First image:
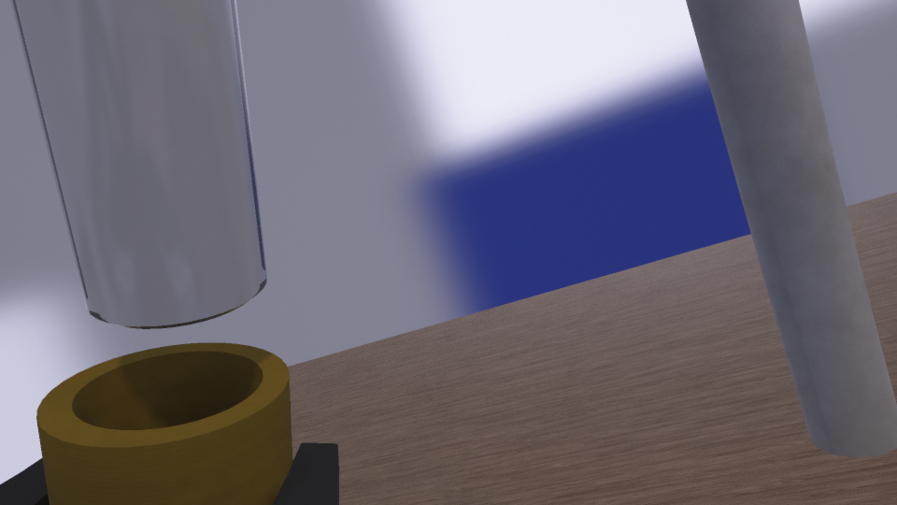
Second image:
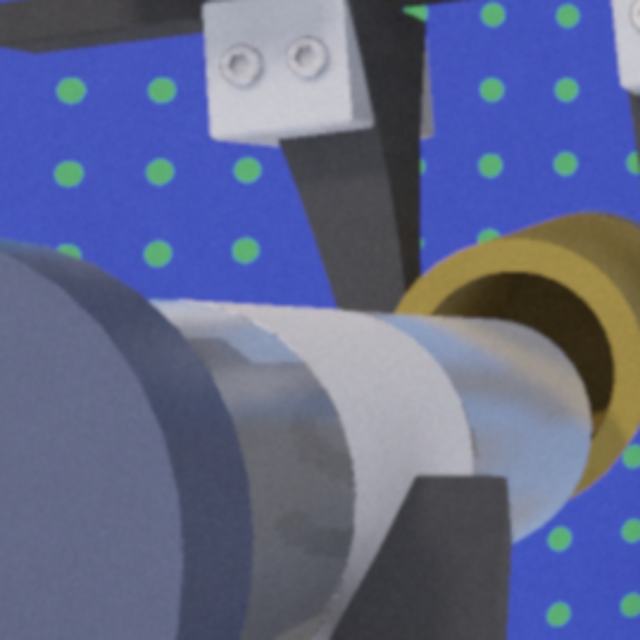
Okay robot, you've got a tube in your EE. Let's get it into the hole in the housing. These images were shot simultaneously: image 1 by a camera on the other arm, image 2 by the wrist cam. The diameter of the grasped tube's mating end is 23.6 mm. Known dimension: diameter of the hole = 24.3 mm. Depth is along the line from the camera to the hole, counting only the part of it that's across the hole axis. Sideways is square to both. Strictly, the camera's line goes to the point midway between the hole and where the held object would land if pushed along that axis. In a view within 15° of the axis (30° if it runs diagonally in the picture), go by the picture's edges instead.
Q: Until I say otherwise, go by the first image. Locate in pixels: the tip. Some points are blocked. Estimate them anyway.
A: [182, 292]

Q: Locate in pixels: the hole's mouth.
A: [173, 384]

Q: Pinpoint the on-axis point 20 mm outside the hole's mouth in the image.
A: [161, 248]

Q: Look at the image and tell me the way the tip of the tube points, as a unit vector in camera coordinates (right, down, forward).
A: [-0.01, 0.93, 0.37]

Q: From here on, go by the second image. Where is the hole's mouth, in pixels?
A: [512, 374]

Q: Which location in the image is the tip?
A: [484, 431]

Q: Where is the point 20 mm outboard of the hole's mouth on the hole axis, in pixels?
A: [468, 408]

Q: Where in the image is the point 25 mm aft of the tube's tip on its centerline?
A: [417, 447]

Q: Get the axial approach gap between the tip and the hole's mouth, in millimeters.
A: 12.6

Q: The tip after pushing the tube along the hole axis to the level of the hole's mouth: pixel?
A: [510, 408]

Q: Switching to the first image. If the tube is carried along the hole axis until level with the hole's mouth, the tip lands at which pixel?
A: [189, 373]

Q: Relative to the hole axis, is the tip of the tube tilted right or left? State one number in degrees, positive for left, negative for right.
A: -4.4

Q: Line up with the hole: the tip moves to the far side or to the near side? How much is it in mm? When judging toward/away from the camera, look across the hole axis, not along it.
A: 3.1 mm to the near side

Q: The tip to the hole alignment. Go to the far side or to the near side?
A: near side

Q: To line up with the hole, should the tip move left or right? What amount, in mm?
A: 2.2 mm left

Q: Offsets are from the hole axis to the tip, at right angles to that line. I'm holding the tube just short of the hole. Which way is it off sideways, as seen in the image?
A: Right.

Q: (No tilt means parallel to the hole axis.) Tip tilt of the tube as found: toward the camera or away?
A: As found, the tip is tilted 7.3° away from the camera.

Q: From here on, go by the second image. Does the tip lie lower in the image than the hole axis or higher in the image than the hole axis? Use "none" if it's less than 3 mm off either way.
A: lower
